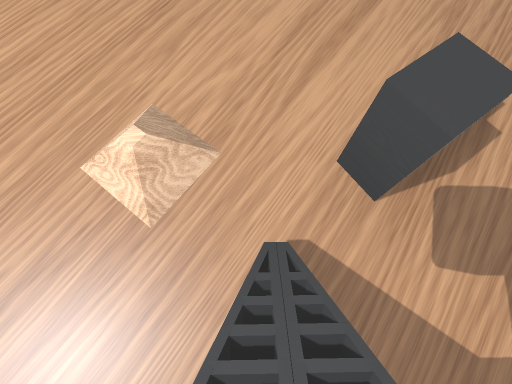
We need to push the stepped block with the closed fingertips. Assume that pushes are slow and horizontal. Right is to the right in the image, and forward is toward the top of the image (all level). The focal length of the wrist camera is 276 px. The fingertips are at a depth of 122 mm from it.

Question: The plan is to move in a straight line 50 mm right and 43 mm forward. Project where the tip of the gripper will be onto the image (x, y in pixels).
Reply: (373, 168)

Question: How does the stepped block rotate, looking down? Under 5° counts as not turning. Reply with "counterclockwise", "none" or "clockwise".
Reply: none
